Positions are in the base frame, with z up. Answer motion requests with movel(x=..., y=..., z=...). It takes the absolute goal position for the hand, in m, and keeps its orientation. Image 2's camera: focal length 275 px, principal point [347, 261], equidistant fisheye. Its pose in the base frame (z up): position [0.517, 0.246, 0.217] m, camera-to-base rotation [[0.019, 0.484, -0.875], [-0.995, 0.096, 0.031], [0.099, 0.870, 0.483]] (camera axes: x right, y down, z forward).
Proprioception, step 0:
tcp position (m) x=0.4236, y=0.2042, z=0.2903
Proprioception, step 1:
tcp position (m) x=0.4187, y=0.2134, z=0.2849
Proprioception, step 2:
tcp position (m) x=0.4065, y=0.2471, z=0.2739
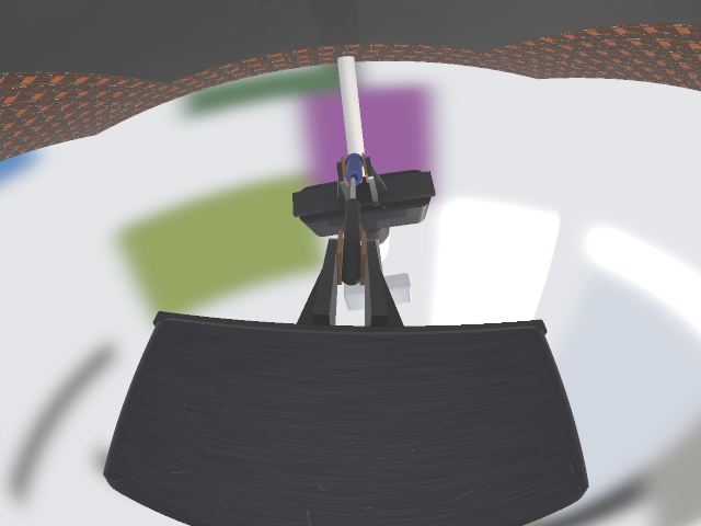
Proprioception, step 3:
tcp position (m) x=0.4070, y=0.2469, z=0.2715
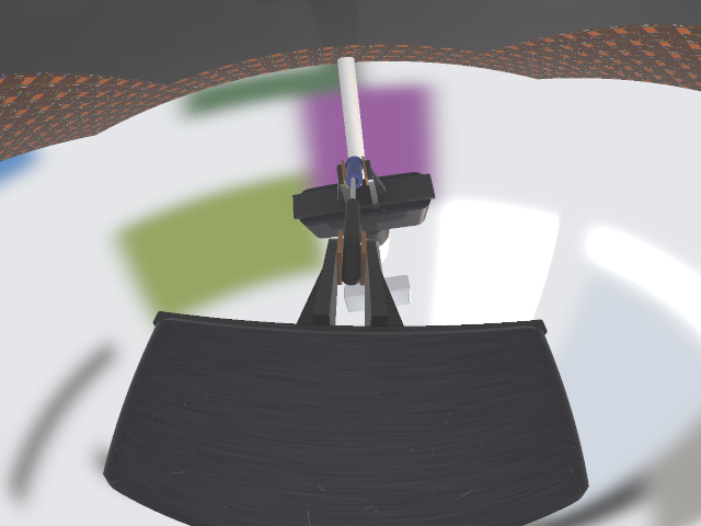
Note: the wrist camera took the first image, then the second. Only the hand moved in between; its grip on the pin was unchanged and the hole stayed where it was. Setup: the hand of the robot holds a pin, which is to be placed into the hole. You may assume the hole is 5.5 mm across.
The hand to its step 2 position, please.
movel(x=0.4065, y=0.2471, z=0.2739)
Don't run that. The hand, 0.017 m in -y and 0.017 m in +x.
movel(x=0.4240, y=0.2299, z=0.2715)
